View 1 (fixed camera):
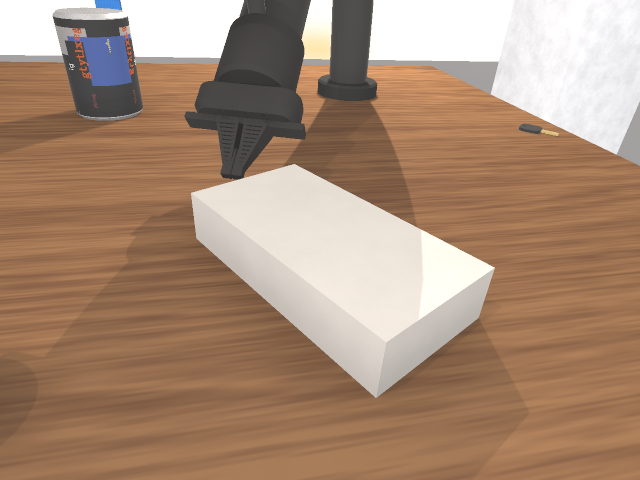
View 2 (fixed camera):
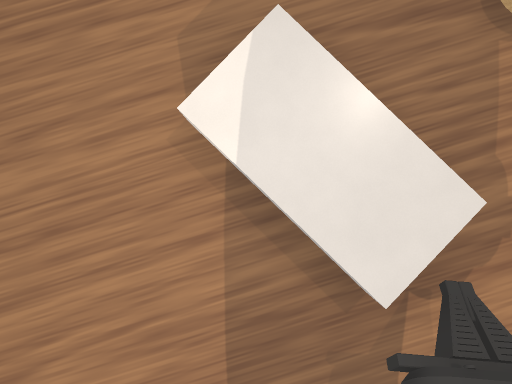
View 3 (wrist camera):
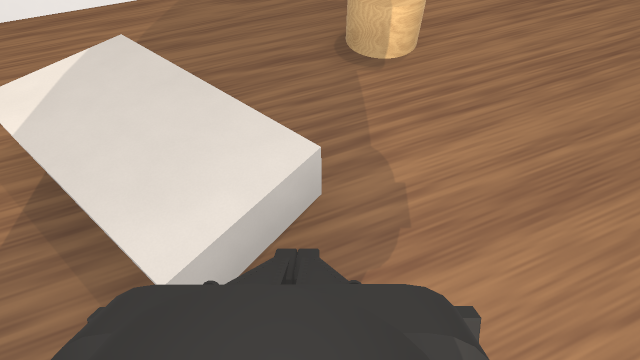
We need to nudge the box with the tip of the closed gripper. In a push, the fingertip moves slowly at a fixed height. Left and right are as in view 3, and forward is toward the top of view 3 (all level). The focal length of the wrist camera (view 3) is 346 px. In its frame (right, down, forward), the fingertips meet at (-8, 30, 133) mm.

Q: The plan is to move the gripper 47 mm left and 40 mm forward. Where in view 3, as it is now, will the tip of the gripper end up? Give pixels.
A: (198, 179)

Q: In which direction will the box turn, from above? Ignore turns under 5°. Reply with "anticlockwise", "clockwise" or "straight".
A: straight

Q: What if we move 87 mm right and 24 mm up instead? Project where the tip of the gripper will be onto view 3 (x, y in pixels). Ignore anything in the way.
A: (557, 221)

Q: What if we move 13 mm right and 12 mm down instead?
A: (331, 270)
